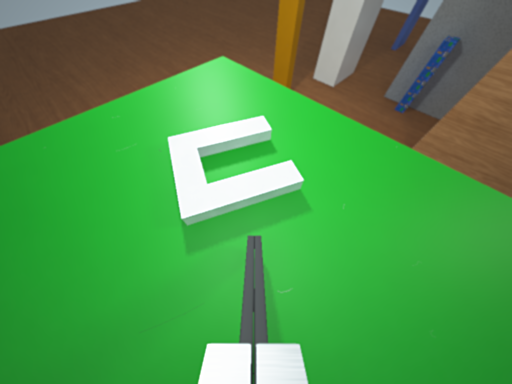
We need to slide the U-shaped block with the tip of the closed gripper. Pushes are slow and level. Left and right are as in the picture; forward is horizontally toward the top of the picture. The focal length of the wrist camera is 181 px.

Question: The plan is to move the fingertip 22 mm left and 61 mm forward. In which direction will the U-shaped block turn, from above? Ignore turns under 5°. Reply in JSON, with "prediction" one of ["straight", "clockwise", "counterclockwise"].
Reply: {"prediction": "straight"}

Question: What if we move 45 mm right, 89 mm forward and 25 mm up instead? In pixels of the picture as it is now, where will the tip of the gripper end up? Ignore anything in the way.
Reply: (300, 146)
